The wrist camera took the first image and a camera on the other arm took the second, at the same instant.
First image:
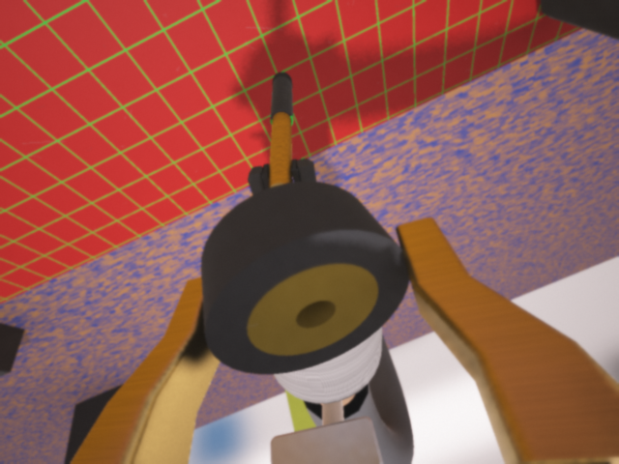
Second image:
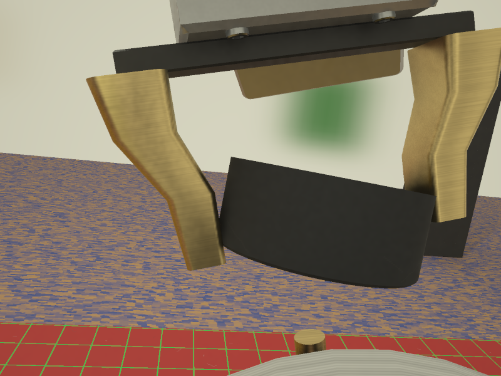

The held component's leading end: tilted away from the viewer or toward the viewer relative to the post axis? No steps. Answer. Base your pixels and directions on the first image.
Away

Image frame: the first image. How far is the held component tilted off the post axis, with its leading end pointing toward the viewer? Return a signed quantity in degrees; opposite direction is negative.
-11

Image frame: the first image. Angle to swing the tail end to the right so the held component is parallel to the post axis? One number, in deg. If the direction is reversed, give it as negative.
-15

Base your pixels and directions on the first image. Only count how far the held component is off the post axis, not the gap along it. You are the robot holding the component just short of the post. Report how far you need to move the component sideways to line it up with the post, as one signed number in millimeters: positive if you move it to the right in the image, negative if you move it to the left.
-4 mm

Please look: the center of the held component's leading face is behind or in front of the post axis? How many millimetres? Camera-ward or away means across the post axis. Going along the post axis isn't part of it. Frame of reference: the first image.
4 mm behind
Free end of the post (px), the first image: [280, 192]
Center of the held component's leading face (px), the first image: [292, 257]
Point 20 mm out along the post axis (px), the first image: [279, 237]
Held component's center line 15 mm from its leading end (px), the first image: [308, 295]
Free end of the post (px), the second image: [309, 336]
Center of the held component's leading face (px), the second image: [313, 255]
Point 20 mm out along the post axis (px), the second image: [302, 268]
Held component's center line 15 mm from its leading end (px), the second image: [324, 199]
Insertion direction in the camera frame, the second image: [0.11, 0.98, 0.16]
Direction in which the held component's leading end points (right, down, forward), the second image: [-0.19, 0.98, 0.06]
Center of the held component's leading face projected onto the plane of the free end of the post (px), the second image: [321, 343]
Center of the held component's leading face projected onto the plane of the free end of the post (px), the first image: [291, 200]

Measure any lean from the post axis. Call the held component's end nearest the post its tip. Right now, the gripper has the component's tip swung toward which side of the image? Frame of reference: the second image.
Left

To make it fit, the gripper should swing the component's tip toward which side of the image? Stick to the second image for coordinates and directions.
Right
